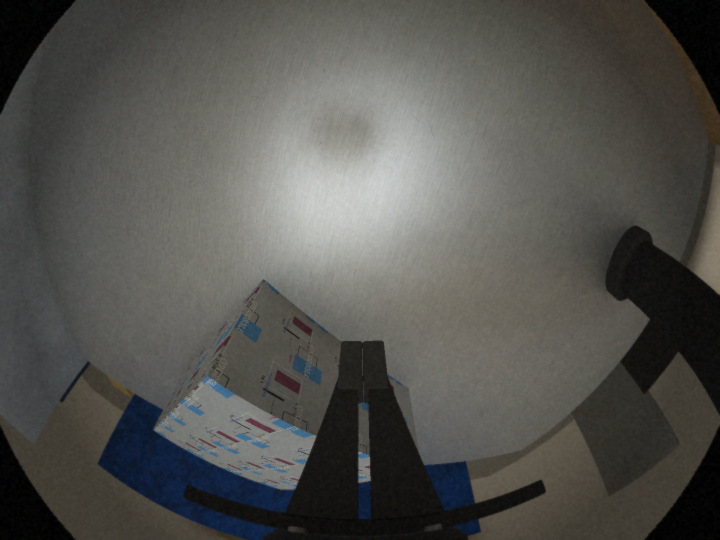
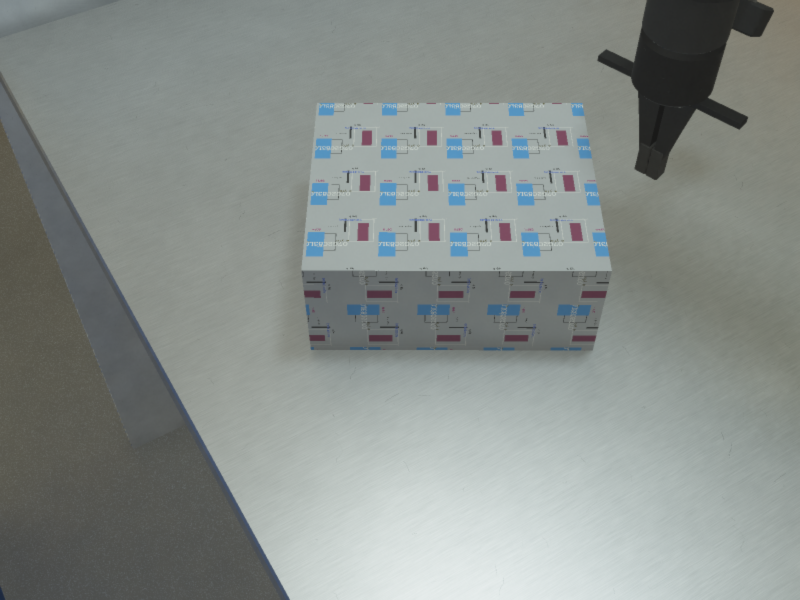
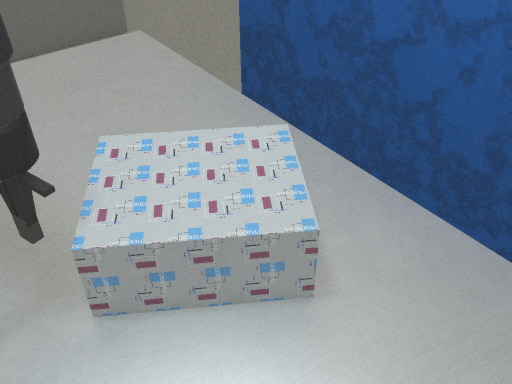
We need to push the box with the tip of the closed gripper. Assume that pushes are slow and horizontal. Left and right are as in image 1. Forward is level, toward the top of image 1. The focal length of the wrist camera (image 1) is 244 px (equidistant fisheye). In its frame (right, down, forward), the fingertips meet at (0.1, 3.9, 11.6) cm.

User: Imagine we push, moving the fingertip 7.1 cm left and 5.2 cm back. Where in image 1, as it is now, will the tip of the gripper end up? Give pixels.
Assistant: (256, 395)

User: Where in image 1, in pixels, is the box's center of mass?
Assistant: (269, 423)

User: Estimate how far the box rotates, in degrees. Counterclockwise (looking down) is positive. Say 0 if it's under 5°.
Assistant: 11

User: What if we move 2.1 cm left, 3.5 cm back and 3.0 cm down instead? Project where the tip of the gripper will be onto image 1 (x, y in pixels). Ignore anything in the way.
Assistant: (331, 352)

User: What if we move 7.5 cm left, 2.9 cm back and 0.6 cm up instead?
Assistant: (238, 381)

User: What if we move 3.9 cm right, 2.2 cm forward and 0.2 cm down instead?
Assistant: (446, 311)

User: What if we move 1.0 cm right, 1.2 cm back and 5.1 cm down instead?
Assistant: (376, 307)
